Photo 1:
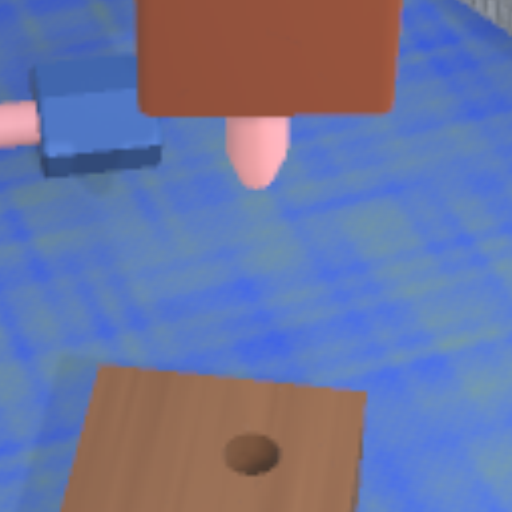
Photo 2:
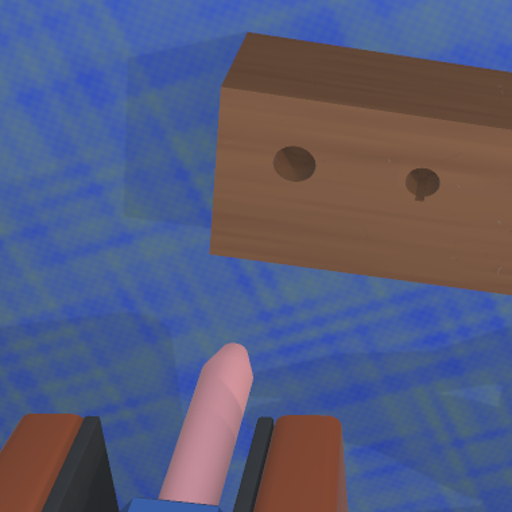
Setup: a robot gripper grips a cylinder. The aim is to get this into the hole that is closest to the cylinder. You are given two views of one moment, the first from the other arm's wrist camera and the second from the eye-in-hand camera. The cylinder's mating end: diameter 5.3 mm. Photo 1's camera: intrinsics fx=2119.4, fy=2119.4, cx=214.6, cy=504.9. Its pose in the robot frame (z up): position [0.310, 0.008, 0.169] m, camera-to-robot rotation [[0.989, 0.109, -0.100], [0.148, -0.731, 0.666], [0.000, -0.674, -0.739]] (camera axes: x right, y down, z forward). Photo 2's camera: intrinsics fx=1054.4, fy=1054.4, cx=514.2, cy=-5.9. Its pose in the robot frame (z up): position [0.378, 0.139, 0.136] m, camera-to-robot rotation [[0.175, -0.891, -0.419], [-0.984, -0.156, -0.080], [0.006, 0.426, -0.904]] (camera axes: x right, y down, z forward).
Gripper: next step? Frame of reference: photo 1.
It's lined up and straight, so push it straight in.
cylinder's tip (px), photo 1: (256, 178)
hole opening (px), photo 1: (251, 454)
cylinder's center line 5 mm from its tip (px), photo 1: (256, 132)
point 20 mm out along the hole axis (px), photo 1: (254, 305)
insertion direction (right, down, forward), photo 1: [0.00, 0.67, 0.74]
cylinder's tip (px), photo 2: (234, 353)
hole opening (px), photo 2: (294, 164)
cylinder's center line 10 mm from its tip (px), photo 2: (211, 428)
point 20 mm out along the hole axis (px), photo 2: (263, 259)
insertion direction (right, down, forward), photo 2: [-0.01, -0.43, 0.90]
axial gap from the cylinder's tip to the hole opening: 35.1 mm
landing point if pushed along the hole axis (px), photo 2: (294, 164)
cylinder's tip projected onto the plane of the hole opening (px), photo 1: (251, 454)
